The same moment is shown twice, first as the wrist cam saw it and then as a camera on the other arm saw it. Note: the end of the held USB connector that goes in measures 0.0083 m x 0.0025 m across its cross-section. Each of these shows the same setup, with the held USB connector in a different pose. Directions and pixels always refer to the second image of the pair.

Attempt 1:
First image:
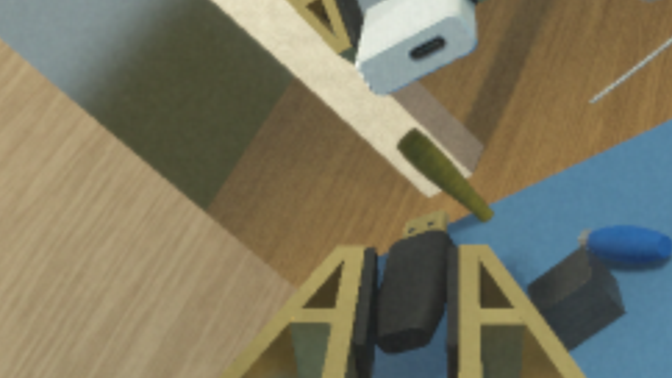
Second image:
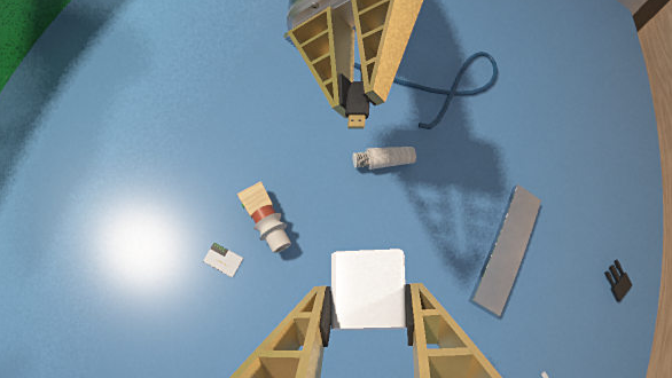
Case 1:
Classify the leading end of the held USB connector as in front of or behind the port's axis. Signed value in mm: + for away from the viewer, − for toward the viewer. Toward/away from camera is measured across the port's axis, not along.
2
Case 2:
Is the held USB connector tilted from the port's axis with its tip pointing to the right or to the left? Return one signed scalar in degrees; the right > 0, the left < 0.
-6

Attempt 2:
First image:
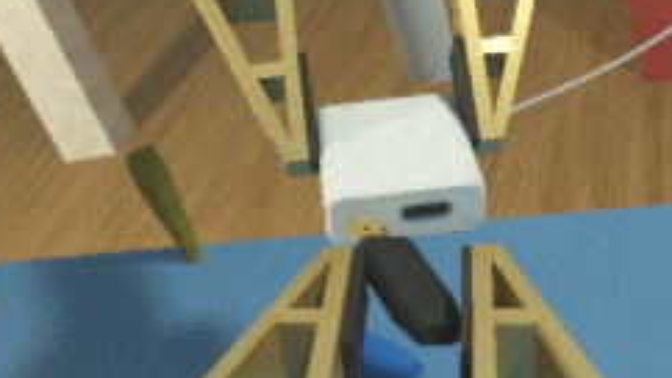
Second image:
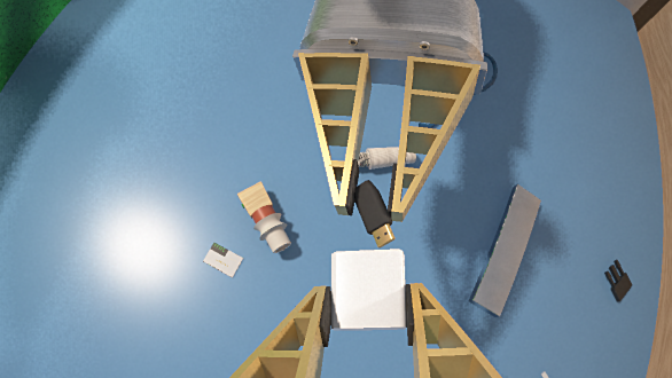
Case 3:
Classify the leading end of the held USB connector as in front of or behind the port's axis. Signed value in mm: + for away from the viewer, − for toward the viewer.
-2
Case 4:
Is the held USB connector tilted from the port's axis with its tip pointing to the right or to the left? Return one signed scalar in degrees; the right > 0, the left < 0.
18

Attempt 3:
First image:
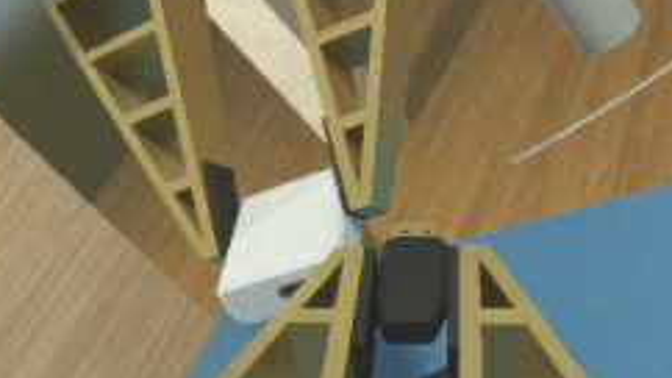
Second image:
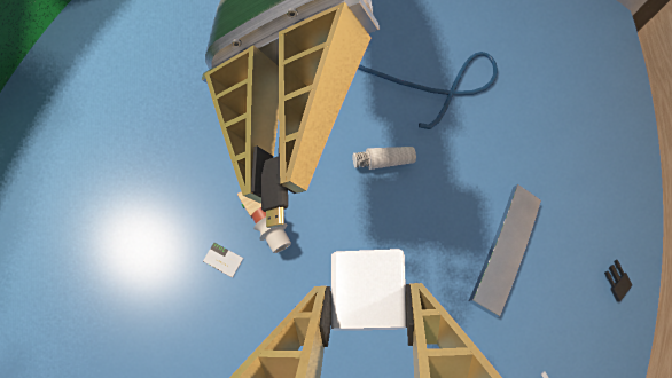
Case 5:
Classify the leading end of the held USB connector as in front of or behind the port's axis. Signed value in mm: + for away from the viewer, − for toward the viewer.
-6
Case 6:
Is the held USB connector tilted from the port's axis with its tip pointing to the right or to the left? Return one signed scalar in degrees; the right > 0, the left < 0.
3
